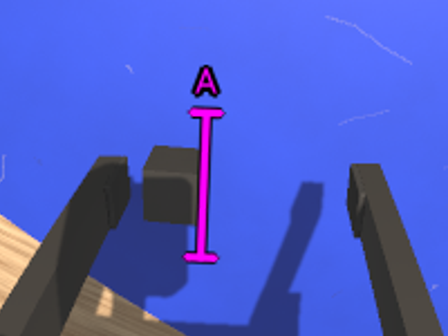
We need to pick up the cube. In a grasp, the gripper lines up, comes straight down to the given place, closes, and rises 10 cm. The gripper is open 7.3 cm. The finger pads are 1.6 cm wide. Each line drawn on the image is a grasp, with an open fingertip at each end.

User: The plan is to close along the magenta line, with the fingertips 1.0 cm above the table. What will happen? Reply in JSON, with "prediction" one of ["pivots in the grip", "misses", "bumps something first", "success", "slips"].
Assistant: {"prediction": "success"}
